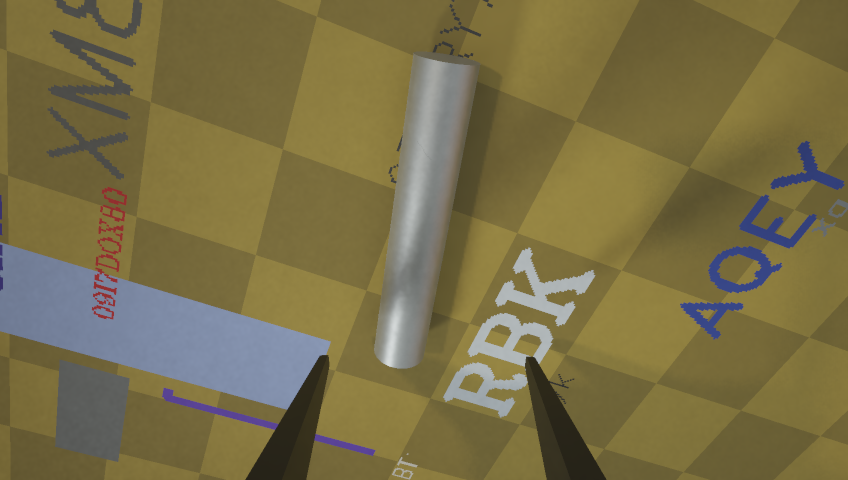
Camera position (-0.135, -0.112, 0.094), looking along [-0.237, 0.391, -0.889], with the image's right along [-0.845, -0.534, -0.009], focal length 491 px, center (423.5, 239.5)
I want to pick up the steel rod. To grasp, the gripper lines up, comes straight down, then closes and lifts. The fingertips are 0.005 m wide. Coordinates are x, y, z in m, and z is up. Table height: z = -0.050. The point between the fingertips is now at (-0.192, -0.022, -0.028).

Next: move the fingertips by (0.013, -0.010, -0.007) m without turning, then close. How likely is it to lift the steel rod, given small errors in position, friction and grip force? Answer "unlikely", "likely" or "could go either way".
unlikely

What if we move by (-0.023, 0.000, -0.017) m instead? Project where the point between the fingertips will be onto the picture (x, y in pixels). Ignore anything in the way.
(481, 355)
